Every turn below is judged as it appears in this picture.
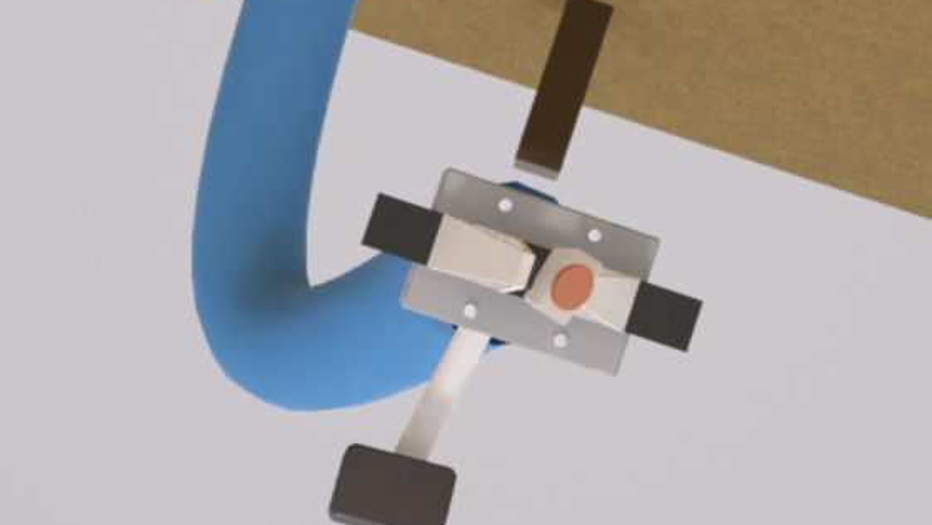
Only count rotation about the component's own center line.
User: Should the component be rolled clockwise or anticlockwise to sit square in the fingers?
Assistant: Anticlockwise
